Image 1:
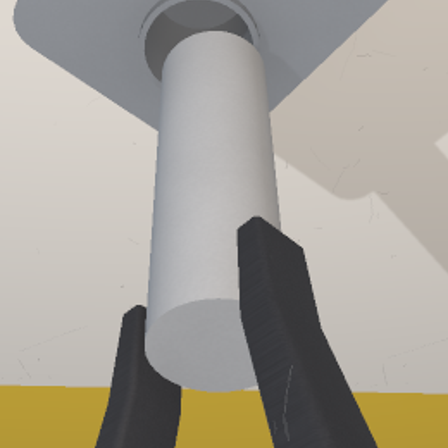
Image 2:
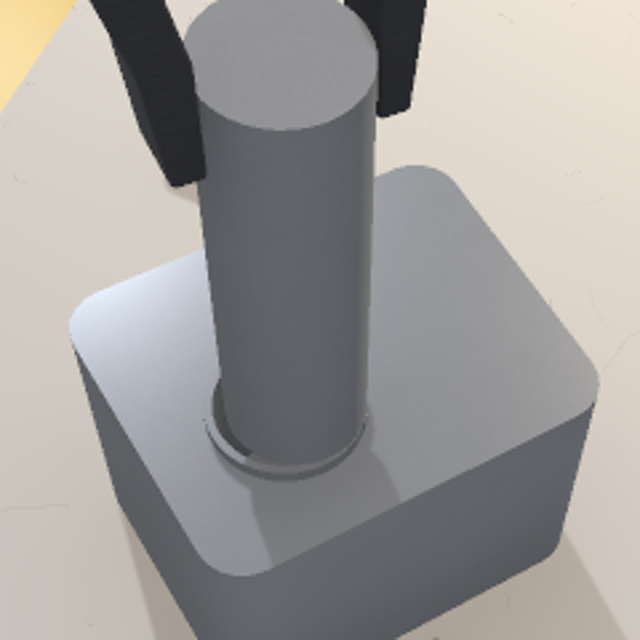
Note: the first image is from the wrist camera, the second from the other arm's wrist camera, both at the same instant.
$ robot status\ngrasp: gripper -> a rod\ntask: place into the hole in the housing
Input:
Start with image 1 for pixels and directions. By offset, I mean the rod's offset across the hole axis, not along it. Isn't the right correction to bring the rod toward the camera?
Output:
Yes

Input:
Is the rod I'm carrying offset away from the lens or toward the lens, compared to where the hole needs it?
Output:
It's offset away from the lens.
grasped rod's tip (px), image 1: [213, 77]
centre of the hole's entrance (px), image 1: [198, 50]
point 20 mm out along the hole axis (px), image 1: [197, 94]
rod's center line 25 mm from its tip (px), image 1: [214, 139]
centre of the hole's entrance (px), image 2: [285, 403]
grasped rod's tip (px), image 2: [296, 403]
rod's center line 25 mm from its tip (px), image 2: [292, 322]
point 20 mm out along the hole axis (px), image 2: [280, 340]
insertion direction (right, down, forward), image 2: [-0.09, 0.47, 0.88]
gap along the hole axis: 7.0 mm
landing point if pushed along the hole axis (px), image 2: [297, 424]
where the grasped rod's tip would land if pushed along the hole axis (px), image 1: [213, 62]

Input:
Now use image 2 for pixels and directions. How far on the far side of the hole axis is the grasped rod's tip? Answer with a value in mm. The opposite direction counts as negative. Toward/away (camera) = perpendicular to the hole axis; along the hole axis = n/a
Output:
-4.8
